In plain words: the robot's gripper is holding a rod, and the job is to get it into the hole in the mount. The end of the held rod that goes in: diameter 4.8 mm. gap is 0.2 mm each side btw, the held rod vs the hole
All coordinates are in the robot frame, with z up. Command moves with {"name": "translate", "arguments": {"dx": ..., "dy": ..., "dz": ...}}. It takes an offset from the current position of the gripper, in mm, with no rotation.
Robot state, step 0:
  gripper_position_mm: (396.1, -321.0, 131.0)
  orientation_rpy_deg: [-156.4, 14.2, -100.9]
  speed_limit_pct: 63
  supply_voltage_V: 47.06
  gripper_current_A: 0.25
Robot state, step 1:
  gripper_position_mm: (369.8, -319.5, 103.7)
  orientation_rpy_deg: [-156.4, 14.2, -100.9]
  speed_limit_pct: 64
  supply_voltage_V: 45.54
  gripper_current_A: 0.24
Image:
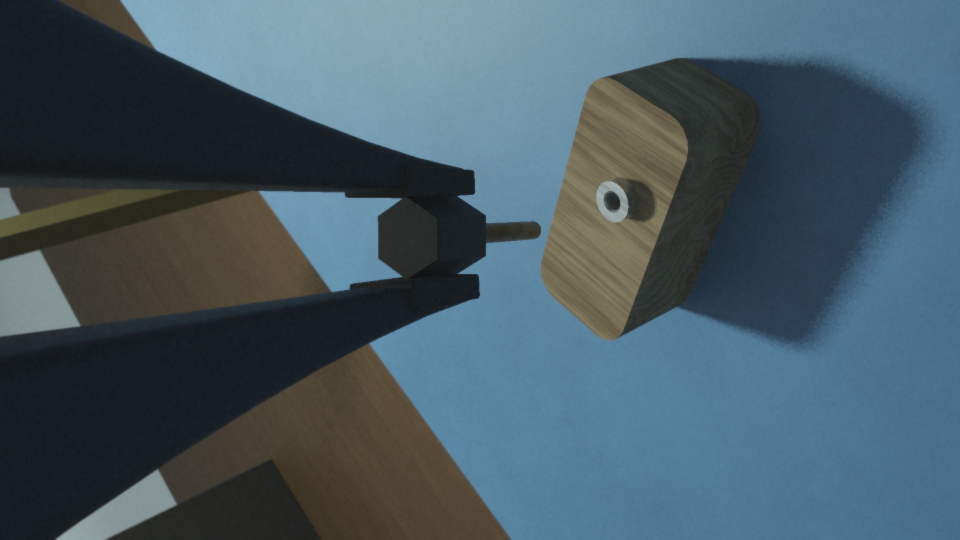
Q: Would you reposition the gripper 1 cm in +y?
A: {"name": "translate", "arguments": {"dx": 0.0, "dy": 10.0, "dz": 0.0}}
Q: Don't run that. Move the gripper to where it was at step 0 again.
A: {"name": "translate", "arguments": {"dx": 26.3, "dy": -1.5, "dz": 27.3}}
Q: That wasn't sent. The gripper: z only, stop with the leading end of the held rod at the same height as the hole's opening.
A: {"name": "translate", "arguments": {"dx": 0.0, "dy": 0.0, "dz": -28.3}}
